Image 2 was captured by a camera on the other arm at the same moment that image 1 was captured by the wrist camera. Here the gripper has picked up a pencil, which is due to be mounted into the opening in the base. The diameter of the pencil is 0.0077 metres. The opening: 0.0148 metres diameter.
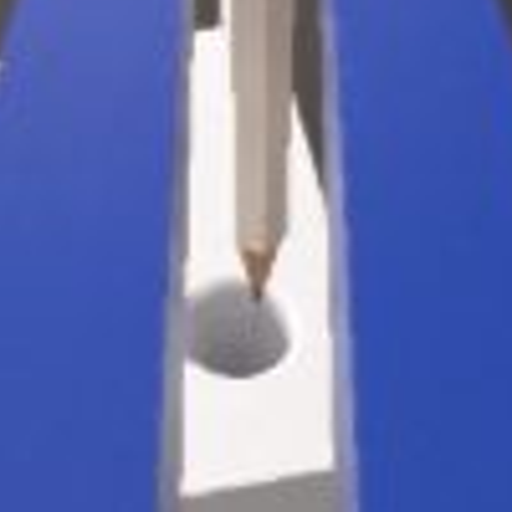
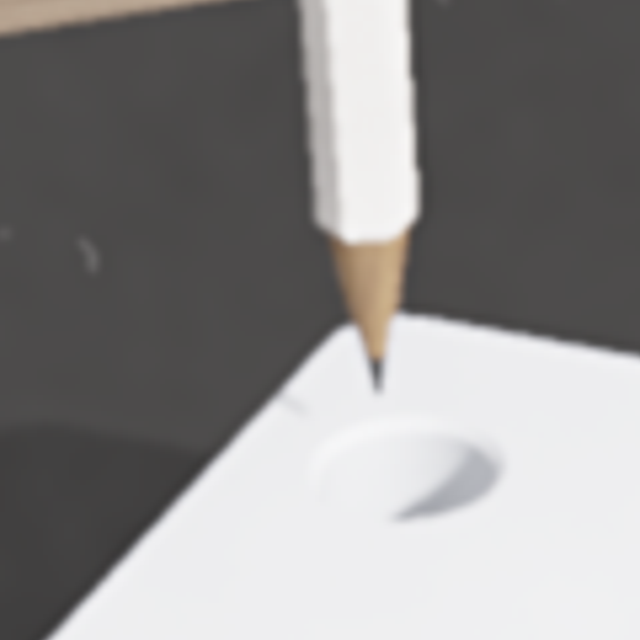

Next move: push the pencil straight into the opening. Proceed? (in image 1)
Yes. It's lined up and straight, so push it straight in.
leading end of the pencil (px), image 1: [258, 299]
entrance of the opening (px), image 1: [239, 327]
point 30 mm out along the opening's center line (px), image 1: [237, 194]
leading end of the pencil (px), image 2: [378, 393]
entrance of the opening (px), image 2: [407, 468]
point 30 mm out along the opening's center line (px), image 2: [387, 140]
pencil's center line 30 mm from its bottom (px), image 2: [356, 58]
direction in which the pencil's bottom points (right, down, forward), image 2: [0.04, 0.80, 0.60]
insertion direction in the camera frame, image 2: [0.04, 0.80, 0.60]
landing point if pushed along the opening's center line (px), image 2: [382, 460]
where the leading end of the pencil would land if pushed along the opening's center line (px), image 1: [258, 326]

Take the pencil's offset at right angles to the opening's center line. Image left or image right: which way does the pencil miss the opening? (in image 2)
Image left

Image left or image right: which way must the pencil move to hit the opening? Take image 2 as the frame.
Image right
